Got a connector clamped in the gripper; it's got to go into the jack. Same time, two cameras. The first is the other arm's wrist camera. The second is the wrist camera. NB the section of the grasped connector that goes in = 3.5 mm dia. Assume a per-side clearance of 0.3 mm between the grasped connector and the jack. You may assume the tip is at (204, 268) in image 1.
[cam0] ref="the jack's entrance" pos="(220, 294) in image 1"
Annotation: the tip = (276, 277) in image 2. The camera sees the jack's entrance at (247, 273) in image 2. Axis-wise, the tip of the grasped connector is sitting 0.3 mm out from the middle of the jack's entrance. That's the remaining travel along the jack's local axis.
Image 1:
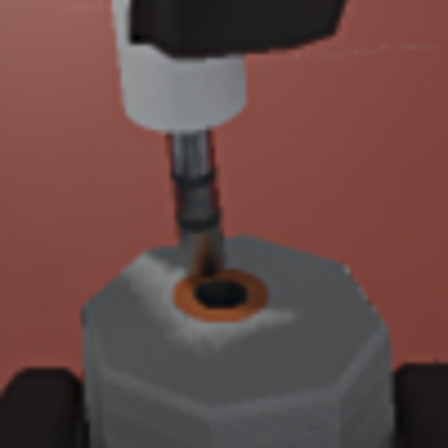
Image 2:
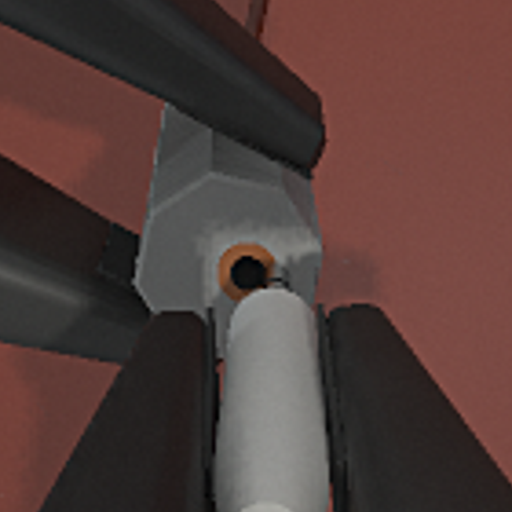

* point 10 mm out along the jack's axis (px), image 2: (249, 321)
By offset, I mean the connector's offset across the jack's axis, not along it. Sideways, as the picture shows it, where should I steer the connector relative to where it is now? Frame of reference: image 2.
Further left
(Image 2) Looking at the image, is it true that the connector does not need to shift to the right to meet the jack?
Yes
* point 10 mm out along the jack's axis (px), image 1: (214, 164)
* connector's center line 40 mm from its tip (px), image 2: (270, 494)
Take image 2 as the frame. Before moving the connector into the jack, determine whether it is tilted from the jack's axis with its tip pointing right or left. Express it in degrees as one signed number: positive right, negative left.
3
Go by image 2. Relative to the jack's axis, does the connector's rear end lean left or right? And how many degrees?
left, 3 deg
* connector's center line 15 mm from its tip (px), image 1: (184, 86)
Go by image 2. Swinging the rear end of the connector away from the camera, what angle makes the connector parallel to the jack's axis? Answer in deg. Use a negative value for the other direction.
5
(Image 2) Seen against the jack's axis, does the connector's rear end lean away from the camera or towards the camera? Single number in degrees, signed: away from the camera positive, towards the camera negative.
-5
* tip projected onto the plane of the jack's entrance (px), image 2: (276, 276)
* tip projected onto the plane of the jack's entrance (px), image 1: (204, 272)
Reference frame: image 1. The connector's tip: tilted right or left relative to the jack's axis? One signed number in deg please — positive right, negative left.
3
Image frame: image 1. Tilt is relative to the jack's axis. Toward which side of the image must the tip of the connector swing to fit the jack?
Left
